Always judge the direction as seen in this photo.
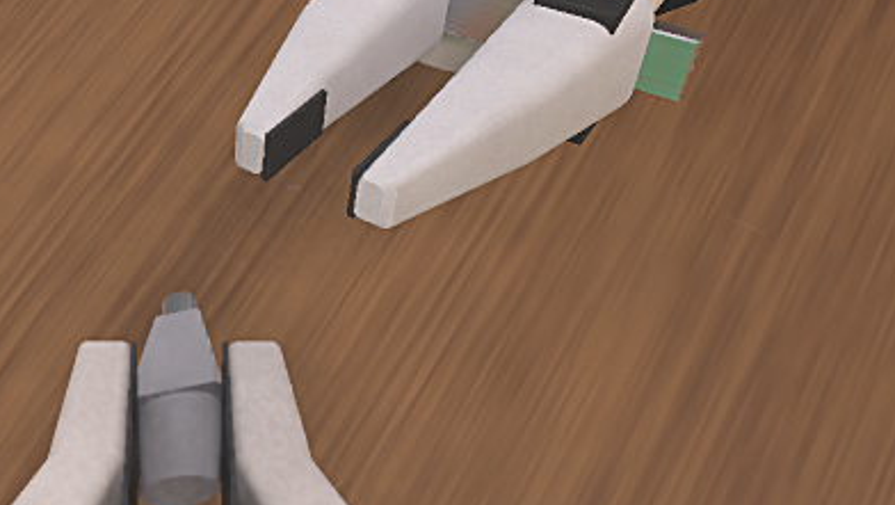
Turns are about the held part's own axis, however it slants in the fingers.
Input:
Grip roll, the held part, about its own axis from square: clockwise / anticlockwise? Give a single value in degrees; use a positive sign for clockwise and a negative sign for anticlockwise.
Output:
-15
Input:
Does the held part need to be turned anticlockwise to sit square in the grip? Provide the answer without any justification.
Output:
no
